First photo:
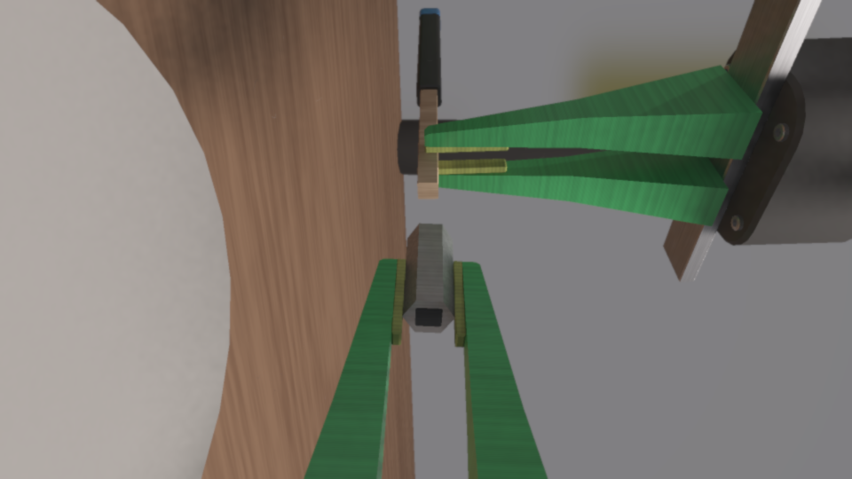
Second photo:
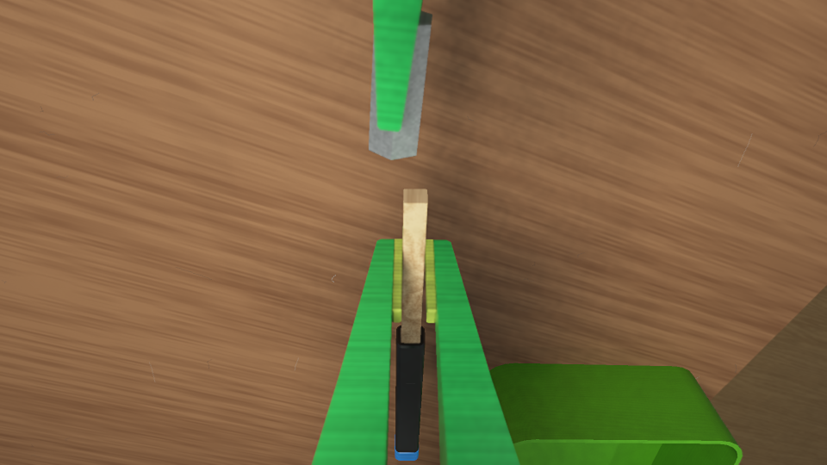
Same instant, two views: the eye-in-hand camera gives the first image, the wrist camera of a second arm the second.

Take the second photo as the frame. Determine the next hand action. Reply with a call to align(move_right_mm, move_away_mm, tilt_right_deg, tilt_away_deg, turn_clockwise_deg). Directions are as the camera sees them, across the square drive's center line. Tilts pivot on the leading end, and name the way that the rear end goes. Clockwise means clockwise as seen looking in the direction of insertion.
align(5.8, 0.5, -4, 0, -4)
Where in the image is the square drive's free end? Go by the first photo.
x=427, y=191
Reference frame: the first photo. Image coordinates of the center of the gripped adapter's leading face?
x=429, y=238
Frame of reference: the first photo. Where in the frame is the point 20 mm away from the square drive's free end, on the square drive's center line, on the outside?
x=427, y=235
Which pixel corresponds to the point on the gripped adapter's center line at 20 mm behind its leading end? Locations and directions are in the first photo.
x=429, y=286
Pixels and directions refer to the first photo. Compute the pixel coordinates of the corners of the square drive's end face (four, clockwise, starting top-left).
x=417, y=182, x=438, y=182, x=438, y=198, x=418, y=199
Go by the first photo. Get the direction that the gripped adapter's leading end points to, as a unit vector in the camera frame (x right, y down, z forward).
[0.02, -0.64, 0.77]
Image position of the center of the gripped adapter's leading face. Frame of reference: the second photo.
x=393, y=146
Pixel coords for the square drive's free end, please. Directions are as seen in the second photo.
x=415, y=196
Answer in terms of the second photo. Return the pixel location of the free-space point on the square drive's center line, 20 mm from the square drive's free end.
x=417, y=128
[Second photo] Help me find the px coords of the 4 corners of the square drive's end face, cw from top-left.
x=403, y=188, x=427, y=189, x=427, y=203, x=403, y=203
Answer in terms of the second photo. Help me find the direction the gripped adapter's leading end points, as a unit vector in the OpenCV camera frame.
[-0.09, 0.76, 0.64]
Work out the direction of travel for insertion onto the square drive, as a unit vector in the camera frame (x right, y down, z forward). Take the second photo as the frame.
[-0.02, 0.76, 0.65]
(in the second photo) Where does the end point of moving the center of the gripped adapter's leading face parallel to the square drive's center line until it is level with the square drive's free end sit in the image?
x=393, y=196
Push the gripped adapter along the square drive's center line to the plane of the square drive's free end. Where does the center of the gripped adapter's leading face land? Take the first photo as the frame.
x=430, y=205
